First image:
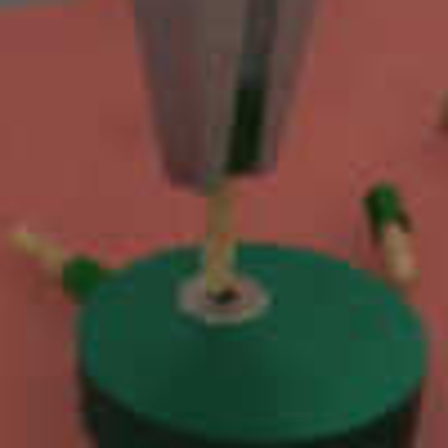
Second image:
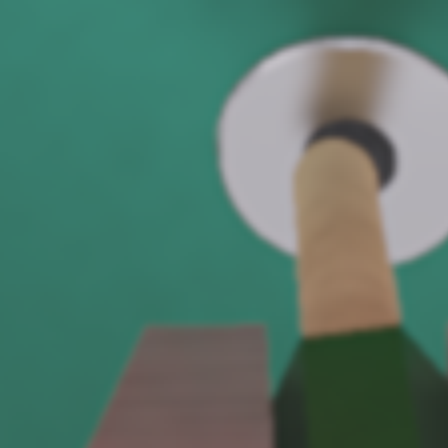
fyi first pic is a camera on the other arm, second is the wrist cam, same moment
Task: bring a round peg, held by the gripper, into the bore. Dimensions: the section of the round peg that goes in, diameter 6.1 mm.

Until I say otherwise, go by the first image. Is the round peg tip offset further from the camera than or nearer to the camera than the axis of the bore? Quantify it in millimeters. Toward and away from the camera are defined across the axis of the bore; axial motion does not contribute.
0.7 mm nearer

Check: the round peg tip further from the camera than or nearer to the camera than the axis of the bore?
Nearer

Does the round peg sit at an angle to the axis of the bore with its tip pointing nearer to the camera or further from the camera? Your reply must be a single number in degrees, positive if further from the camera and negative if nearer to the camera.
-8.2
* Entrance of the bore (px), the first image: (222, 295)
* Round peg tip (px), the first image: (216, 291)
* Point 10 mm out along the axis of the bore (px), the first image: (224, 257)
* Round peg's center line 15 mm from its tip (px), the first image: (219, 229)
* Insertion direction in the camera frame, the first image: [0.01, 0.86, 0.52]
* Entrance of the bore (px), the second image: (350, 160)
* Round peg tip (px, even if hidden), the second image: (331, 162)
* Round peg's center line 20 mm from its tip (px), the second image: (350, 318)
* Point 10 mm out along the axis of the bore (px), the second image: (343, 241)
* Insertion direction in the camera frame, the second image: [0.10, -0.37, 0.92]
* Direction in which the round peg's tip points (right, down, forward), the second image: [-0.02, -0.29, 0.96]
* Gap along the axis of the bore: 1.4 mm
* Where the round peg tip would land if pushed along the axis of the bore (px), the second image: (332, 152)
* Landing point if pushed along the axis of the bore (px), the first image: (216, 296)

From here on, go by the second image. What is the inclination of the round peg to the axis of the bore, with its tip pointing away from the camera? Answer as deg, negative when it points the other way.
5.5

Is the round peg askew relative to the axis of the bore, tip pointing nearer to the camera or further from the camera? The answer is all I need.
Further

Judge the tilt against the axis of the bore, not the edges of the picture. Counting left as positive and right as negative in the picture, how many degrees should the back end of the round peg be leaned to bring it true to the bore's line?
6.1°

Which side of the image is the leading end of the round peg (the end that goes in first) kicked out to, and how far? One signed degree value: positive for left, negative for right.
6.1°
